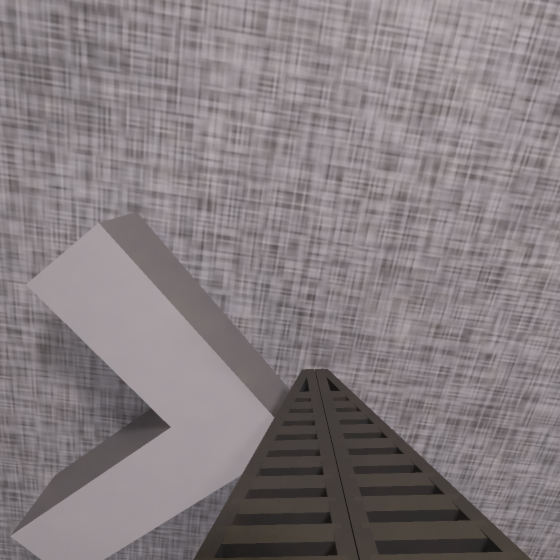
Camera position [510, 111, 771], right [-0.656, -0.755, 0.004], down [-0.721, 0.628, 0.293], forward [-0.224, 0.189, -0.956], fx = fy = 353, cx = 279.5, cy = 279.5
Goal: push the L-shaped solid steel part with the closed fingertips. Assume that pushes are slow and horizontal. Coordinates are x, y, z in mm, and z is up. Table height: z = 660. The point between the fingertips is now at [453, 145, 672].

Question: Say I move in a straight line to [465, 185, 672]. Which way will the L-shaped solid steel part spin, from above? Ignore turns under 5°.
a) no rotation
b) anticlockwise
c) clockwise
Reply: c

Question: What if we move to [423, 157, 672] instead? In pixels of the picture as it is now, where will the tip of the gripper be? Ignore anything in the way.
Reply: [341, 462]

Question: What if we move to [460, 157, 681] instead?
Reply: [270, 409]
